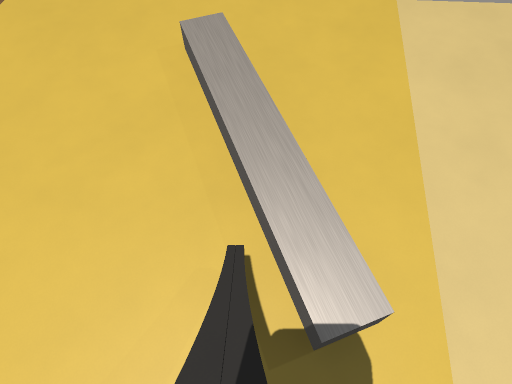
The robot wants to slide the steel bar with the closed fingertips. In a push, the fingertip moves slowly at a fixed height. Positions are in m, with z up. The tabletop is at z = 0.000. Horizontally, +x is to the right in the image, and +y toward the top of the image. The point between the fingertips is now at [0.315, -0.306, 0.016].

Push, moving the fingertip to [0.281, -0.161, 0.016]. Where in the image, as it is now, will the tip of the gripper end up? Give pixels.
[196, 70]

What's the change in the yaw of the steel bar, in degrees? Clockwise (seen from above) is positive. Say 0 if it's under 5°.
0

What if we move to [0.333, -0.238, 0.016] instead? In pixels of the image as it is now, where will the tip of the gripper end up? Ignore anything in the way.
[268, 151]

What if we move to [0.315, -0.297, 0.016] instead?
[236, 236]
